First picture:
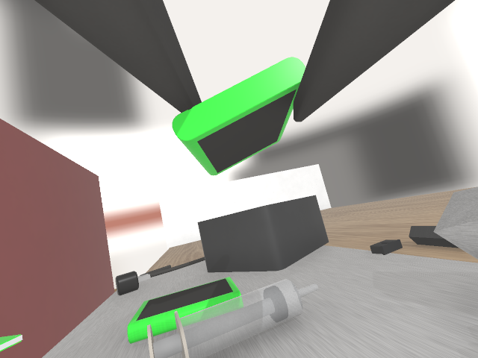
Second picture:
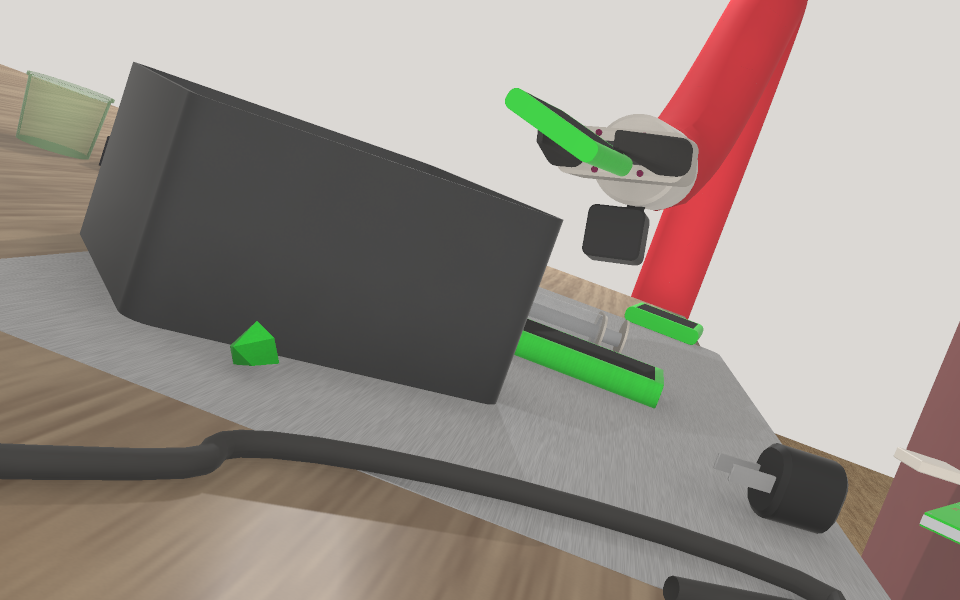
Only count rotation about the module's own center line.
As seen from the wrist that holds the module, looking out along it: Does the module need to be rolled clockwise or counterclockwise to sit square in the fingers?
Clockwise

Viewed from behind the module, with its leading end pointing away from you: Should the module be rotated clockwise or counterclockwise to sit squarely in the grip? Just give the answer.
Clockwise

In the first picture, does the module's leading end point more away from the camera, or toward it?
Away

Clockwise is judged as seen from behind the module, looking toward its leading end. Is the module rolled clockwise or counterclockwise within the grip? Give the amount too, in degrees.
Counterclockwise, 29°

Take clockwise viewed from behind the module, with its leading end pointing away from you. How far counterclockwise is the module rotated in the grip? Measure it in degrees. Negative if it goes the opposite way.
+29
